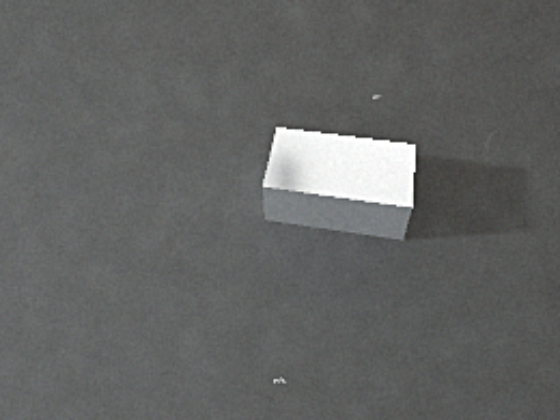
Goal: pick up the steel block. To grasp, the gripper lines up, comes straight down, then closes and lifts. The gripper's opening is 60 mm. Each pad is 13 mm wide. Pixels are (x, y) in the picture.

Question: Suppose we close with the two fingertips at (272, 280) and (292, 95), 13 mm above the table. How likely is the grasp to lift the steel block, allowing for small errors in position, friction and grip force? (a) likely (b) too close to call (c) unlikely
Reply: a
